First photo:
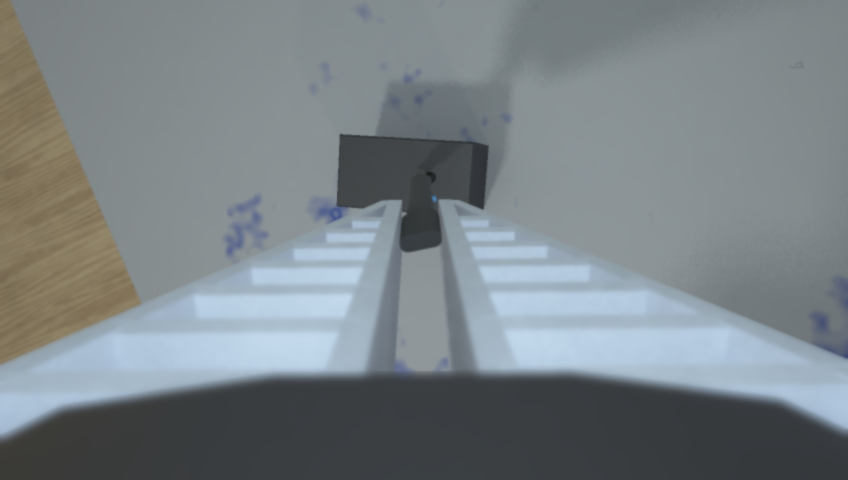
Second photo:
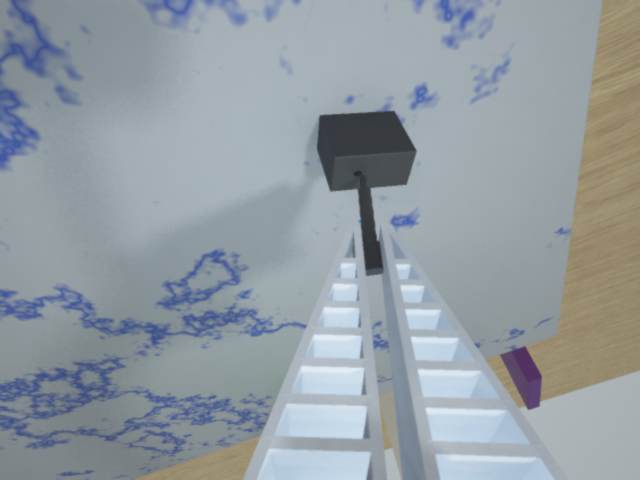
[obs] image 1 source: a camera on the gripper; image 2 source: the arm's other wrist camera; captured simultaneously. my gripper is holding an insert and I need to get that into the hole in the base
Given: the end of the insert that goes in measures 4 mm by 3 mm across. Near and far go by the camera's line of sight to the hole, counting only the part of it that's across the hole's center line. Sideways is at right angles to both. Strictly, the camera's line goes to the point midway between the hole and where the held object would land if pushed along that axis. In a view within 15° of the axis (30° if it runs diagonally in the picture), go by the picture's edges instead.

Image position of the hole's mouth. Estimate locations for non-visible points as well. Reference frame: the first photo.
(429, 177)
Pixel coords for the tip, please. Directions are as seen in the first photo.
(420, 172)
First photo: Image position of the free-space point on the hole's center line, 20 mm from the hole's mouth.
(414, 178)
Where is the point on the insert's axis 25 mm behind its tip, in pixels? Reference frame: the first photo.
(420, 189)
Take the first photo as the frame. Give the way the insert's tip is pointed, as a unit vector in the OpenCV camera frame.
[-0.01, -0.30, 0.96]
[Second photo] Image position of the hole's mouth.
(357, 173)
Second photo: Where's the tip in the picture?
(362, 176)
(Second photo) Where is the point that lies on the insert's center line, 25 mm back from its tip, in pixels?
(365, 202)
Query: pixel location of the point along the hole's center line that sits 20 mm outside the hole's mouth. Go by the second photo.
(367, 199)
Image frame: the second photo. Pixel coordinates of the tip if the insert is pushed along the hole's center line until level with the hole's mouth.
(362, 175)
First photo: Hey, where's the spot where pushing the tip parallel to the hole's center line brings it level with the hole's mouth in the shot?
(420, 172)
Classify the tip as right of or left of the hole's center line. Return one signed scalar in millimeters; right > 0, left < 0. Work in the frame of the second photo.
2.2
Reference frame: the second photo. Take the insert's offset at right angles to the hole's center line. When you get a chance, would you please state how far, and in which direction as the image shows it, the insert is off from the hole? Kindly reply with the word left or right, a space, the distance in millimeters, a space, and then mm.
right 2.2 mm
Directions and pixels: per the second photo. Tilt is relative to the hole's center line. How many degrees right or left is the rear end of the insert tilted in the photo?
8° left.
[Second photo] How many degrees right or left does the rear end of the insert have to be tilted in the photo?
8° right.
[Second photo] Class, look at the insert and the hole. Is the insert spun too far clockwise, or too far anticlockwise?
anticlockwise
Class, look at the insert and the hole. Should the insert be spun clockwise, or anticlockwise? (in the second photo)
clockwise
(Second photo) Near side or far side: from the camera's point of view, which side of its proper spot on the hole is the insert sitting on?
Far side
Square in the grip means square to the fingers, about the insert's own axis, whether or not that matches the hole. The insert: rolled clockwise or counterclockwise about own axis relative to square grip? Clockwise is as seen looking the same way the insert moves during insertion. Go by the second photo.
counterclockwise
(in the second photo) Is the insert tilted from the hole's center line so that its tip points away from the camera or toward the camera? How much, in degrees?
14° away
